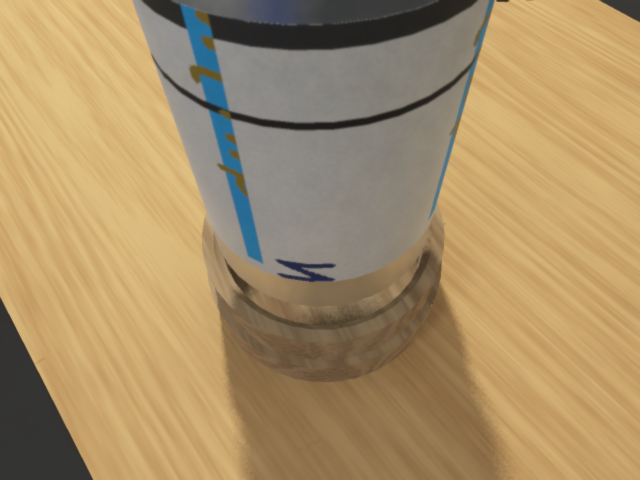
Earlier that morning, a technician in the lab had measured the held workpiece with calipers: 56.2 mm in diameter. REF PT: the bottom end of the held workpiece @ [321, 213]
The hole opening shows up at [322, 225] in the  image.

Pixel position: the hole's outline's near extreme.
[327, 321]
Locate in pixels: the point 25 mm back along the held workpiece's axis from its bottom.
[319, 147]
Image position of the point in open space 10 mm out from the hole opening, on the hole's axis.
[321, 205]
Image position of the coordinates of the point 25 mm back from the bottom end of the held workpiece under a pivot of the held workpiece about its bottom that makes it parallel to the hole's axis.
[318, 151]
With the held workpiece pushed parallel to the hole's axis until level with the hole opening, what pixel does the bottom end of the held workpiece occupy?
[322, 230]
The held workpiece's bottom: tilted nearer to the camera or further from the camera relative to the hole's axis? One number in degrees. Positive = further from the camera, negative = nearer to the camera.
-3
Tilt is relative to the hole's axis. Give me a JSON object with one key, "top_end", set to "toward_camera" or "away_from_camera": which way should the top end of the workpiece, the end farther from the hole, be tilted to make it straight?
{"top_end": "toward_camera"}
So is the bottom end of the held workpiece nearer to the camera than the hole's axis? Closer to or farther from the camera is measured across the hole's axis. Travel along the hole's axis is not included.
yes
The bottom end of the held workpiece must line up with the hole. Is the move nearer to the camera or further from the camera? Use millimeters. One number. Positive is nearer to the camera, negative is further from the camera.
-1.7
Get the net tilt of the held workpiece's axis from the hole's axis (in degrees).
3
